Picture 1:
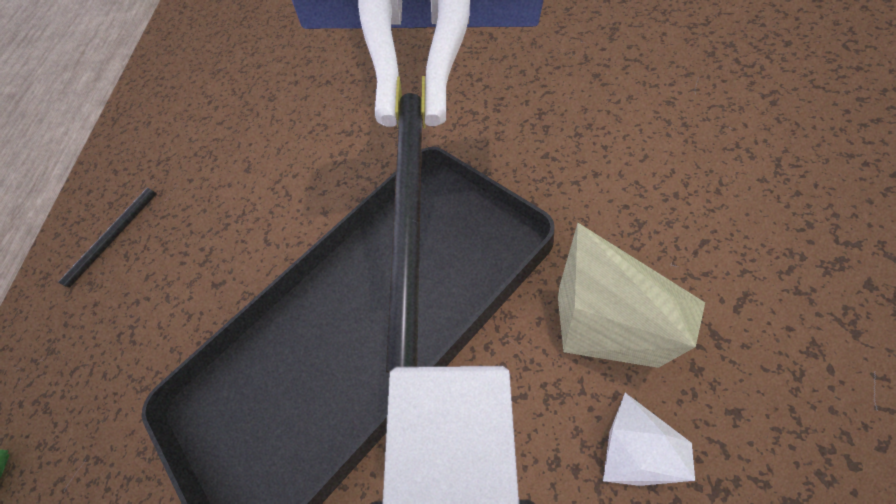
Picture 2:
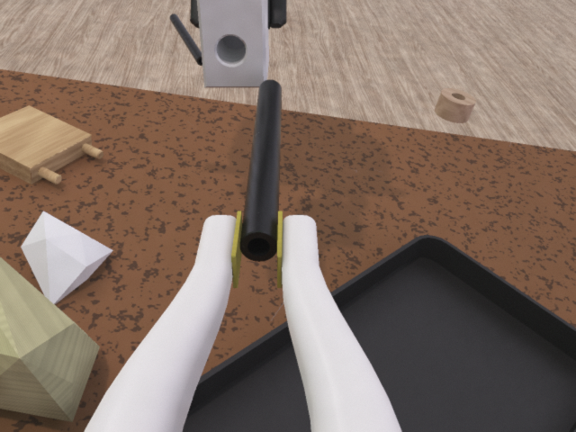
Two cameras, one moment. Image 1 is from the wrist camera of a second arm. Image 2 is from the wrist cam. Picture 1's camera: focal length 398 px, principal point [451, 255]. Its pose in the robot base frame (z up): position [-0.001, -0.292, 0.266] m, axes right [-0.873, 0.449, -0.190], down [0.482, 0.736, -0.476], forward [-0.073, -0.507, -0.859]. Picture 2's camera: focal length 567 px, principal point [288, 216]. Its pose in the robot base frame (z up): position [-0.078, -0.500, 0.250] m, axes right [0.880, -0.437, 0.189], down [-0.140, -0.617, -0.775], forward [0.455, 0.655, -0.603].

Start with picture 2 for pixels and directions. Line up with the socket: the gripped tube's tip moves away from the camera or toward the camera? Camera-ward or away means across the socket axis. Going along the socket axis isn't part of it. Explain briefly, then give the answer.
Picture 2: leading end at [270, 90], socket at [231, 50]
Picture 1: leading end at [401, 371], socket at [453, 380]
Let g be the gap along the axis, d the offset away from picture 2's camera, and s the offset to the right in picture 2
s ≈ 16.5 mm
In picture 2 it looks 9.6 mm out along the axis: 0.33 g + 0.94 d - 0.11 s = 9.6
In picture 1 it looks 2.4 mm out along the axis: 0.99 g - 0.14 d - 0.03 s = 2.4
Solving: g = 4.4 mm, d = 10.6 mm
Answer: Toward
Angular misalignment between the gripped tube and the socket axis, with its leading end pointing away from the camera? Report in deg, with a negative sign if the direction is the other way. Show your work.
If it were straight, the gripped tube would be seen about 22° from end-on
It's seen about 20° from end-on
Its rear end leans 22 - 20 = 2° toward the camera, so its leading end points away from the camera
Answer: 2
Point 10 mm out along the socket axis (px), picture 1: [452, 339]
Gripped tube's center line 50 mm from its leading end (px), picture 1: [407, 214]
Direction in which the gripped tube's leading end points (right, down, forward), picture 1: [0.01, 0.91, -0.41]
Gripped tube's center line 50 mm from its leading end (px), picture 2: [265, 150]
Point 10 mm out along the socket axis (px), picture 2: [228, 60]
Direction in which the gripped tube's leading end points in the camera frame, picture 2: [0.00, -0.54, 0.84]
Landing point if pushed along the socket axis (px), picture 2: [270, 86]
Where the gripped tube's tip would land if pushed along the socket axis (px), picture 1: [400, 388]
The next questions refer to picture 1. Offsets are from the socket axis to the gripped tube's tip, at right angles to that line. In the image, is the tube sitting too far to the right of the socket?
No
